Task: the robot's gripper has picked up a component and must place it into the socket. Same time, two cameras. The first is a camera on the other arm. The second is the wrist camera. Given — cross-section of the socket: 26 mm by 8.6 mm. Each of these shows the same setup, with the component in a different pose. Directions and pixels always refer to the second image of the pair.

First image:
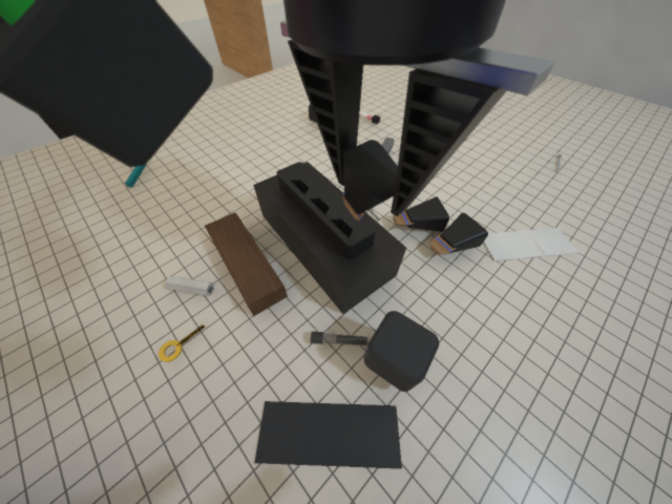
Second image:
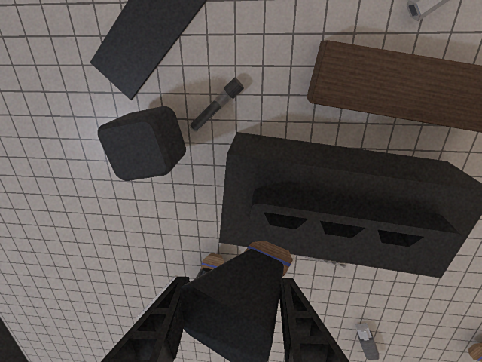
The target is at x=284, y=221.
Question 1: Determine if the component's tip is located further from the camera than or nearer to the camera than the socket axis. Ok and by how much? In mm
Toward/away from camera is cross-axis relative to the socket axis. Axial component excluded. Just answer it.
3.2 mm further

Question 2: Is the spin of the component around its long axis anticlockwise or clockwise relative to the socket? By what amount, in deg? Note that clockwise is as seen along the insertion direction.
1° anticlockwise

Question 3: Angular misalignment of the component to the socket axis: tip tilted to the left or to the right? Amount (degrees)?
21° right

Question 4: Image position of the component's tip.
x=275, y=248

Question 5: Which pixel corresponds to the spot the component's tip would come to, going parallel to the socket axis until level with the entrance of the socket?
x=275, y=226

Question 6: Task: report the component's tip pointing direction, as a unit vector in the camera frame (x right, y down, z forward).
[0.47, -0.34, 0.81]

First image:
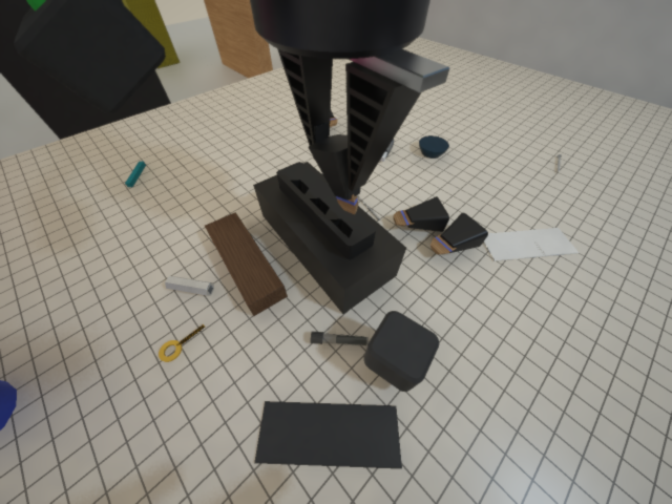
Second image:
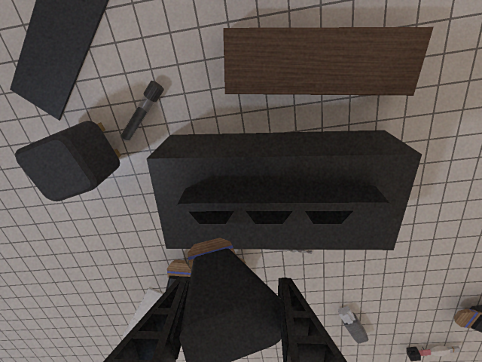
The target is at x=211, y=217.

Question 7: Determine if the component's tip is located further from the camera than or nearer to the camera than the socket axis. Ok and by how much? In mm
6.9 mm further

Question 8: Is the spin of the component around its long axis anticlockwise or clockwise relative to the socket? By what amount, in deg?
2° anticlockwise

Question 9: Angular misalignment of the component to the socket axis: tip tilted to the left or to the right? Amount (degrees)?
19° left

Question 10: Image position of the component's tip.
x=207, y=244

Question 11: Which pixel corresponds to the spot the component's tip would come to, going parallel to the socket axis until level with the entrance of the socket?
x=211, y=227

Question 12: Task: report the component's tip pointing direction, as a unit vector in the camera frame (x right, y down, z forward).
[-0.30, -0.40, 0.86]

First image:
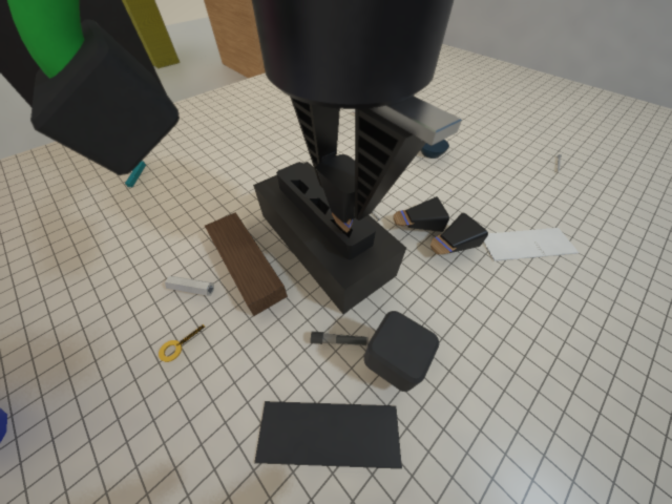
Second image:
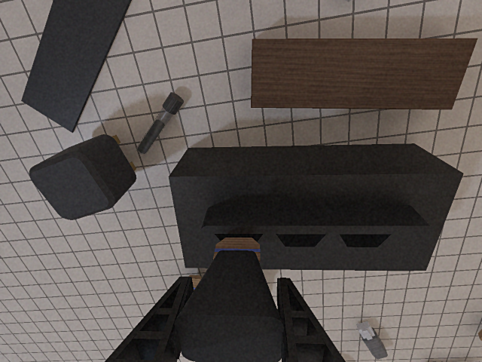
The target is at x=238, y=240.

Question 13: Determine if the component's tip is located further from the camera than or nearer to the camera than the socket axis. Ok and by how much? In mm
0.0 mm

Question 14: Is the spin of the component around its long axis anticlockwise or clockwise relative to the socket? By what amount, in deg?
0°

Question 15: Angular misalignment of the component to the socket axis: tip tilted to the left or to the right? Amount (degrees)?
0°

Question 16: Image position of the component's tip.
x=238, y=240

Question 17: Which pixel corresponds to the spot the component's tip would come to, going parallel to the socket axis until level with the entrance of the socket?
x=238, y=240

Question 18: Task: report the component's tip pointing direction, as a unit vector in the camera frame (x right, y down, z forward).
[0.05, -0.46, 0.89]

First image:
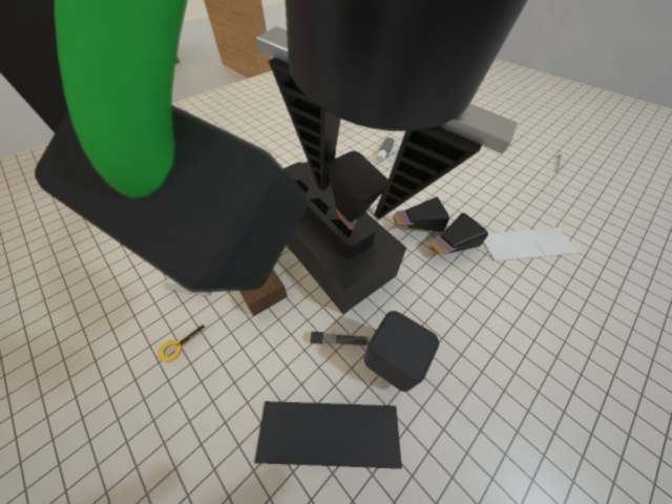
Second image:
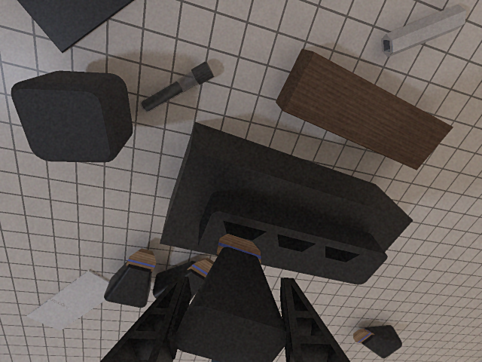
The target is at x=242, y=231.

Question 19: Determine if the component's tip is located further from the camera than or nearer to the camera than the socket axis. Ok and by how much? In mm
0.5 mm further

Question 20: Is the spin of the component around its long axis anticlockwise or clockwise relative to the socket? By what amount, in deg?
1° anticlockwise

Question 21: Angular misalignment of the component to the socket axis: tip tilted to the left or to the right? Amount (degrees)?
8° right

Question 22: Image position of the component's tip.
x=238, y=240

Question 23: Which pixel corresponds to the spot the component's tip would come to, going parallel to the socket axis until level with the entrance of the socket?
x=237, y=233

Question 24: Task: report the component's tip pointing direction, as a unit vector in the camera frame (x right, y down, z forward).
[0.05, -0.46, 0.89]

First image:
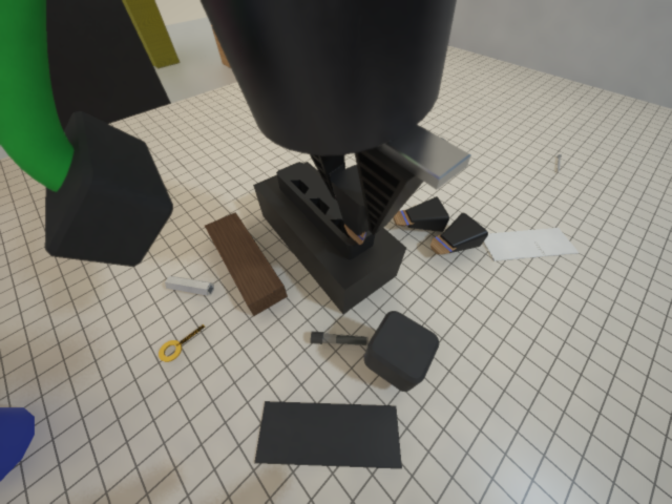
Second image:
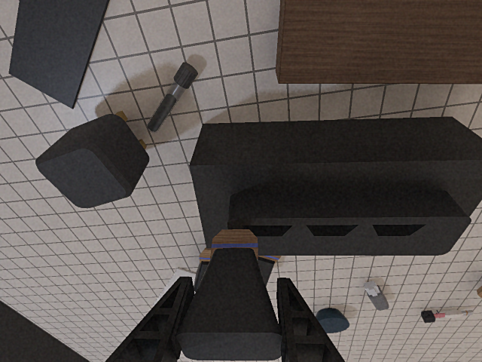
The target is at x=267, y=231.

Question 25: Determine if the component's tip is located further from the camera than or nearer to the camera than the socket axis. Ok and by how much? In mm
0.5 mm further

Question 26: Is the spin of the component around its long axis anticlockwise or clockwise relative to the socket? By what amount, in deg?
0°

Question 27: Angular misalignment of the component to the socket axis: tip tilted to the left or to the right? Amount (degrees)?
1° left

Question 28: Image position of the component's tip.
x=235, y=231

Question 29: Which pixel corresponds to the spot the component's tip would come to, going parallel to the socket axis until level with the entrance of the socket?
x=235, y=231

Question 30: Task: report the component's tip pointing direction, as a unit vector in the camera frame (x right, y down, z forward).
[0.02, -0.63, 0.77]

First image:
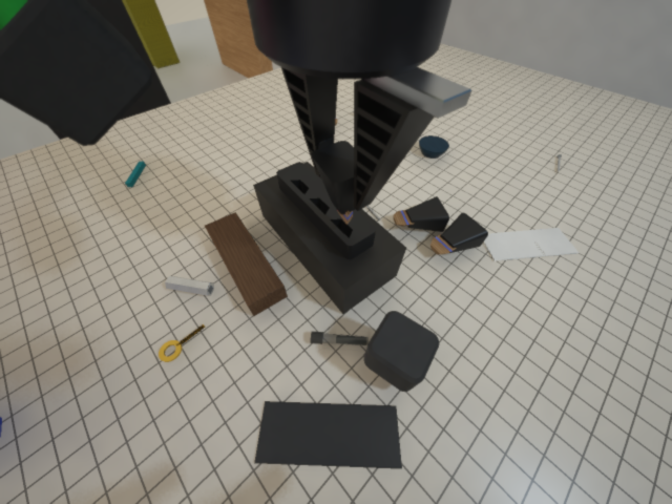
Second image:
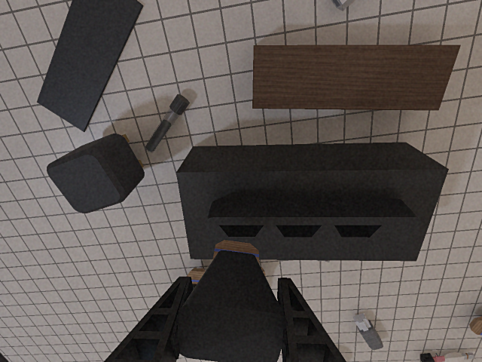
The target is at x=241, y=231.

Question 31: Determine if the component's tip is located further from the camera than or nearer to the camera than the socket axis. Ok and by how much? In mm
0.2 mm further

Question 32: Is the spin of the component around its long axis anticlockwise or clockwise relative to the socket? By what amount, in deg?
10° clockwise

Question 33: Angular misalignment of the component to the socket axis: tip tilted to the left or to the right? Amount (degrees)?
1° left

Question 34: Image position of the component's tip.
x=236, y=244

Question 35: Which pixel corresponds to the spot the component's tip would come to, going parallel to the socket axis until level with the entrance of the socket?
x=238, y=231

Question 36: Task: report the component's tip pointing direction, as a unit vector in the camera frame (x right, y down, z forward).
[0.03, -0.37, 0.93]
